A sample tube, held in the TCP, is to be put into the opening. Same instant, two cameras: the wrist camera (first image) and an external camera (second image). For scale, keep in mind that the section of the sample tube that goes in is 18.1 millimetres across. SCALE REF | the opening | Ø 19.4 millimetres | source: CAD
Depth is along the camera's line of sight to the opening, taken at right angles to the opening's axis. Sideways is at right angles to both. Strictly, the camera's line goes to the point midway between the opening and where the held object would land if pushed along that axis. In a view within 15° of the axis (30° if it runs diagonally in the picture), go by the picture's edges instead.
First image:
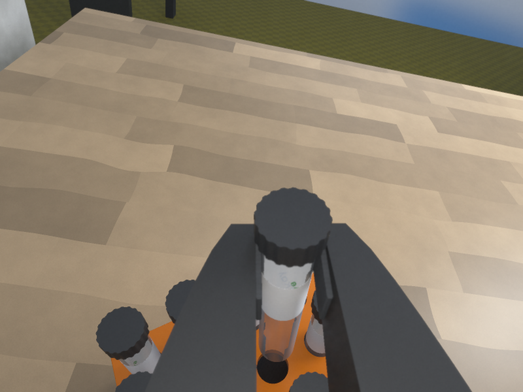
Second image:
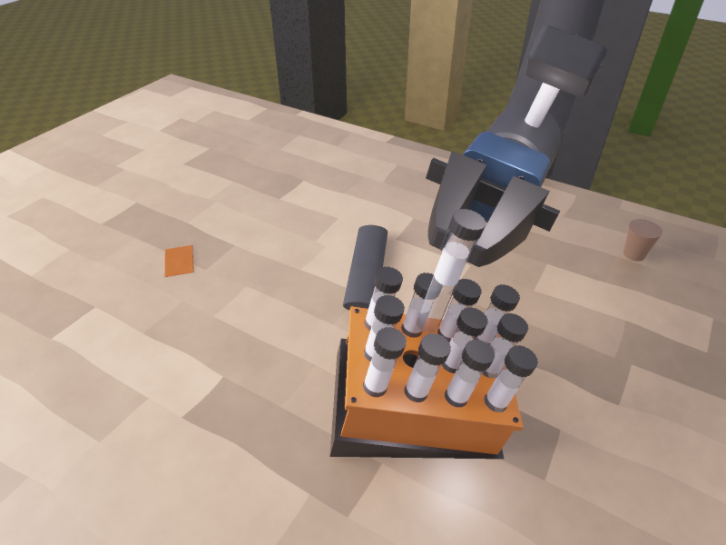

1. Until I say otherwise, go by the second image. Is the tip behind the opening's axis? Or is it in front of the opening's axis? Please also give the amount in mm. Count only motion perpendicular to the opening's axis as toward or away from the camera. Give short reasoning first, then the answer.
The second image: tip at (427, 325), opening at (413, 358)
The first image: tip at (276, 344), opening at (272, 366)
Let g be the gap along the axis, d the offset away from the second image's camera, and s the offset to the right in the second image
s ≈ 0.0 mm
In the second image it looks 28.8 mm out along the axis: 0.66 g + 0.75 d = 28.8
In the first image it looks 10.5 mm out along the axis: 0.27 g - 0.93 d - 0.26 s = 10.5
Solving: g = 42.5 mm, d = 1.0 mm
Final answer: Behind, 1.0 mm

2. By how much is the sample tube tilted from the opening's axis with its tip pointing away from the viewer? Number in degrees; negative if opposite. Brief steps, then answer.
If it were straight, the sample tube would be seen about 45° from end-on
It's seen about 45° from end-on
Its tail end leans 45 - 45 = 0°
Final answer: 0

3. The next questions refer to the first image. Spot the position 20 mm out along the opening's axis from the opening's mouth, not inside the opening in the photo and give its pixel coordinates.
(274, 355)

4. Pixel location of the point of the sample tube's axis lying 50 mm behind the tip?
(281, 301)

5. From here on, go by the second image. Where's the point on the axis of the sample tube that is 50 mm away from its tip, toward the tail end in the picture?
(445, 280)

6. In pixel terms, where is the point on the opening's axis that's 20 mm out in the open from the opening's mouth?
(419, 343)

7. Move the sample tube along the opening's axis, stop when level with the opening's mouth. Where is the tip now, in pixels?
(414, 358)

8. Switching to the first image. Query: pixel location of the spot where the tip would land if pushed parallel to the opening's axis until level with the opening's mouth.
(272, 368)

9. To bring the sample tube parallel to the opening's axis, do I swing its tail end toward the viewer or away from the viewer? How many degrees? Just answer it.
0°
